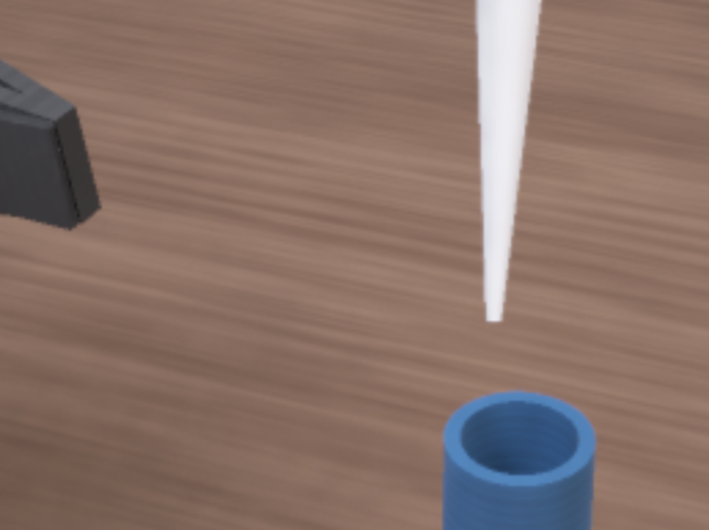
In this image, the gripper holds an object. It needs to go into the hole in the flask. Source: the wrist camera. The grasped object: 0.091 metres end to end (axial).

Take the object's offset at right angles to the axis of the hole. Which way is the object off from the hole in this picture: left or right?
left
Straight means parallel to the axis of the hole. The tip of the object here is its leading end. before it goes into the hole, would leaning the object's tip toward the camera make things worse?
yes
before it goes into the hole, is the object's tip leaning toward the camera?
yes
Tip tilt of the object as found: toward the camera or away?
As found, the tip is tilted 22° toward the camera.
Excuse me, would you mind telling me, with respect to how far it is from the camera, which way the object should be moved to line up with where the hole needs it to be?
Nearer the camera
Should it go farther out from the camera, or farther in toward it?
Farther in toward the camera, 4 mm.
